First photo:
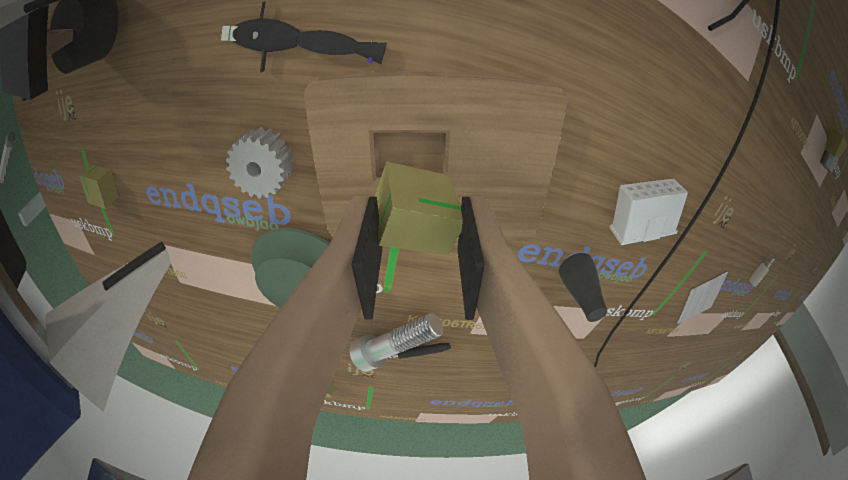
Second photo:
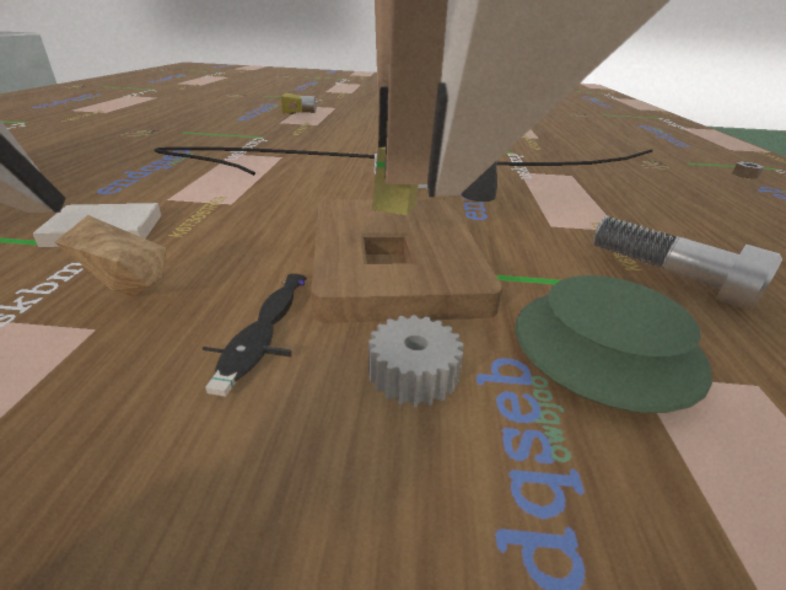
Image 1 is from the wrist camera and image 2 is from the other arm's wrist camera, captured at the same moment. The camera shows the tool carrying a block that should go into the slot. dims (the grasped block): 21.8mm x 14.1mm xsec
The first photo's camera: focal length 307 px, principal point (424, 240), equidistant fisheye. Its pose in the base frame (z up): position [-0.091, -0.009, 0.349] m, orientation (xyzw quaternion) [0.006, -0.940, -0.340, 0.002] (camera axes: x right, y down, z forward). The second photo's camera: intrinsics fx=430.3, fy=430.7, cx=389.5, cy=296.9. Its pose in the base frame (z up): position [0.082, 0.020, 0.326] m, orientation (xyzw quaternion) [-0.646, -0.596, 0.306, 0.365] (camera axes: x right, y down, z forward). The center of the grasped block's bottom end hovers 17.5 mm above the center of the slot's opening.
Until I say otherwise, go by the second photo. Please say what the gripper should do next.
Swing the block's back end 4.3 deg to the left and 10.2 deg toward the viewer, pivoting on its leading end. Twist it 19.4 deg anticlockwise, as seen from its back end. Shift the block 2 mm to the left. Then push it straight in.

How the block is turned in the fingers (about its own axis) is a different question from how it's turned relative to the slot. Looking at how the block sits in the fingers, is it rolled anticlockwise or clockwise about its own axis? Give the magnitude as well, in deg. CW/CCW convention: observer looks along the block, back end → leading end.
20.6 deg clockwise
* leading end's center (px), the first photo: (411, 185)
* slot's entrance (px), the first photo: (409, 157)
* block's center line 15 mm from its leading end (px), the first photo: (418, 214)
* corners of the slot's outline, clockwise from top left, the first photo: (372, 133), (446, 134), (443, 179), (375, 179)
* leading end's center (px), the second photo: (394, 208)
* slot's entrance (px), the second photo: (387, 247)
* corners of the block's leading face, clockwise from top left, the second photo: (371, 210), (384, 201), (415, 206), (406, 215)
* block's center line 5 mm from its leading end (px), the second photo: (396, 196)
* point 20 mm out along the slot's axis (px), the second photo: (389, 203)
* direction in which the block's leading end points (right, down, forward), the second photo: [-0.12, 0.91, 0.39]
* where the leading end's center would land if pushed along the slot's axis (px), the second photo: (392, 246)
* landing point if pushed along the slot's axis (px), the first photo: (413, 163)

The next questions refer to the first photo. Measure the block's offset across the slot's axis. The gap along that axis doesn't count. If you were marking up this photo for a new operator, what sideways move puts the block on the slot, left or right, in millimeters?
Left, 2 mm

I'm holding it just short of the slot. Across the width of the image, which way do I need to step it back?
To the left.

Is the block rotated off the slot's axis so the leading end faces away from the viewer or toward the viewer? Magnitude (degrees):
4.8 deg toward

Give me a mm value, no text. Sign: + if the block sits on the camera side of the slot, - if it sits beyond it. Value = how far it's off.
-2

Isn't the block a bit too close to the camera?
No

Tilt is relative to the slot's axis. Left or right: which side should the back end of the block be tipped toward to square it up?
Left
